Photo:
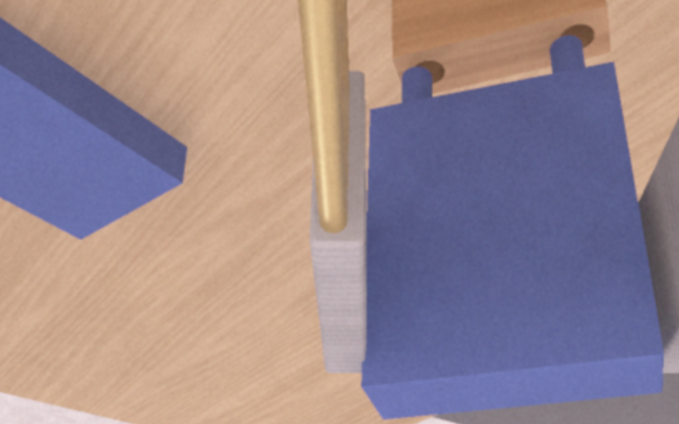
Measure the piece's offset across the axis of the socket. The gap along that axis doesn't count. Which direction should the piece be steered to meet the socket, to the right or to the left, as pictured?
It should be steered to the right.
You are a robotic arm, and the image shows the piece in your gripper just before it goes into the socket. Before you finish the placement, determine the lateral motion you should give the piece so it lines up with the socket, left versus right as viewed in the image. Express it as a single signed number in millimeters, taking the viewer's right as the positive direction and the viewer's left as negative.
+2.1 mm
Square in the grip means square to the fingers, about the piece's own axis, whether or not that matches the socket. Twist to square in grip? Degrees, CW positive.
+16°
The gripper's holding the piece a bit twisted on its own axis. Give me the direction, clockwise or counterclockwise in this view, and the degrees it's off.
Counterclockwise, 16°
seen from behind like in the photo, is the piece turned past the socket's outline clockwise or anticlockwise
clockwise
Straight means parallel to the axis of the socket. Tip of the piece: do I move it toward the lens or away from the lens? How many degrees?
Toward the lens, 3°
